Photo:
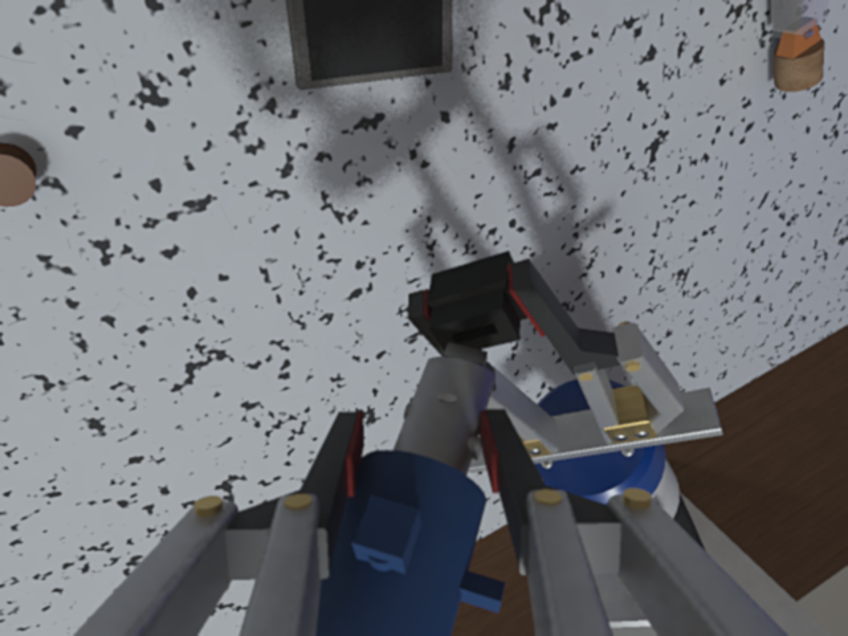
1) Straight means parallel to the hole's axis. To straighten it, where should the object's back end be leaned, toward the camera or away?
It should be leaned toward the camera.
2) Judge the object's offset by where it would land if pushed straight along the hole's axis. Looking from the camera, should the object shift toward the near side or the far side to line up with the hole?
Near side
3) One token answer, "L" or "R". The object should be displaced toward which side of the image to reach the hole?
R
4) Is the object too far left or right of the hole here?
left
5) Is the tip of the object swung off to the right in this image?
Yes.
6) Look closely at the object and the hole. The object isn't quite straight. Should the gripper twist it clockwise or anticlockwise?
anticlockwise
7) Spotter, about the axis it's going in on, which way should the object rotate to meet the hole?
Counterclockwise
